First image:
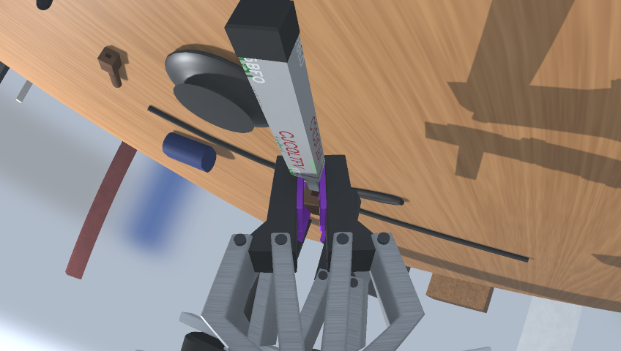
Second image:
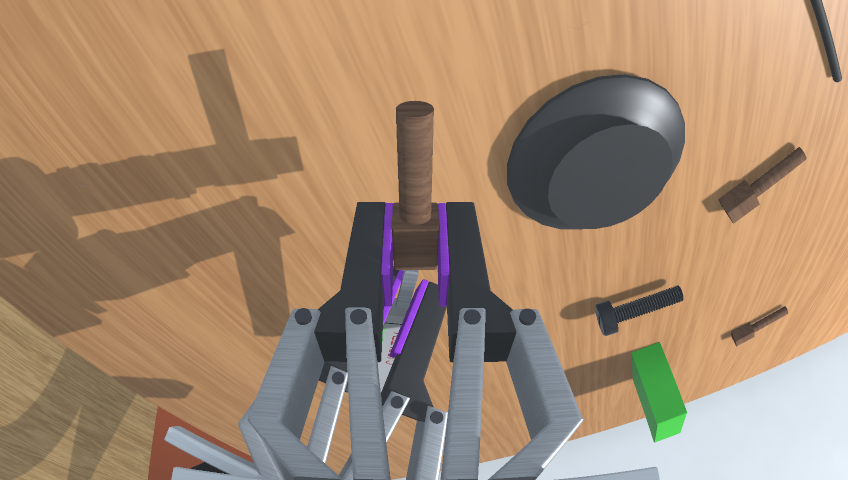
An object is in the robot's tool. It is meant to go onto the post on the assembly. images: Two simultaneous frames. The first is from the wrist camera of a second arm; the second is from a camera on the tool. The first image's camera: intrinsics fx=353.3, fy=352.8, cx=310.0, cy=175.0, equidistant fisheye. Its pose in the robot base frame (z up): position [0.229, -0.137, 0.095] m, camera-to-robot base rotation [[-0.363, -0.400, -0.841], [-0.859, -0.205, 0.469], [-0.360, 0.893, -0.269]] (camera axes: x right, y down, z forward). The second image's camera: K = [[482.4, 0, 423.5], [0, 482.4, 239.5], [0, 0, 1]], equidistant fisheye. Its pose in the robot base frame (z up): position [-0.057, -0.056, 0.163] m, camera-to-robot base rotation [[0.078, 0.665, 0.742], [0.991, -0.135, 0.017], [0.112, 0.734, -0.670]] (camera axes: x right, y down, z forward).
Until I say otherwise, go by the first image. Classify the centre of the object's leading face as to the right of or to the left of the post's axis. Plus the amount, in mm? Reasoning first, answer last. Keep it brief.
Leading end at [316, 193], post at [314, 188]
Gap along the axis ≈ 7.7 mm
Pushed straight on, it lands at [314, 188]
Its miss has a component of 0.1 px to the left
Scale that way ≈ 2.02 px/mm
Offset = 0.1 / 2.02 = 0.0 mm
Answer: 0.0 mm
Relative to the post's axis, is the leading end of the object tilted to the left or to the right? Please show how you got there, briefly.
Leading end at [316, 193]
10 mm back along its center line: [321, 200]
If it were straight, that would be at [318, 199]
The difference has a component of 2.7 px to the right
At about 1.85 px/mm, that's 2.7 / 1.85 = 1.5 mm
Its rear end leans asin(1.5 / 10) = 9° that way, so its leading end points to the left
Answer: left
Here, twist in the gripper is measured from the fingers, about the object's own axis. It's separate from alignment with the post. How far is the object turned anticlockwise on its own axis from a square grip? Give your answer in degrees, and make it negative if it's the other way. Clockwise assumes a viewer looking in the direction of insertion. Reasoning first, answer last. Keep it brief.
Across its leading end, its midline runs from [313, 204] to [319, 183]
Square in the fingers, that would run from [313, 204] to [319, 183]
So it's rolled about 0°
Answer: 0
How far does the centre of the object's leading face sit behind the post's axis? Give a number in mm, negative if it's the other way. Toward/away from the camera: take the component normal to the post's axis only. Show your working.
The first image: leading end at [316, 193], post at [314, 188]
The second image: leading end at [415, 256], post at [411, 270]
Let g be the gap along the axis, d the offset away from the first image's camera, and s the offset to the right in the first image
s ≈ -0.1 mm
In the first image it looks 2.6 mm out along the axis: 0.35 g - 0.94 d = 2.6
In the second image it looks 4.9 mm out along the axis: 0.63 g + 0.73 d + 0.28 s = 4.9
Solving: g = 7.7 mm, d = 0.1 mm
Answer: 0.1
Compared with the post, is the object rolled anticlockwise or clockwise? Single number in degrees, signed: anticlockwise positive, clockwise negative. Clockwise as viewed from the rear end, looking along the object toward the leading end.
0
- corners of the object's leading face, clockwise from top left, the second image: [395, 243], [436, 243], [437, 270], [394, 270]
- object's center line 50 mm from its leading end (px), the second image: [414, 141]
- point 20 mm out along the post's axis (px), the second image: [421, 233]
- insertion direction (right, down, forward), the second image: [-0.18, 0.65, 0.74]
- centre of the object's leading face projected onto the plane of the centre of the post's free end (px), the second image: [412, 270]
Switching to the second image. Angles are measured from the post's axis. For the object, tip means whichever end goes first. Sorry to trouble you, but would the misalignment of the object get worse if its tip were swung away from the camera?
Yes
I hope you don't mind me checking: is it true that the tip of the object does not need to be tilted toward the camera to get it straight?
No
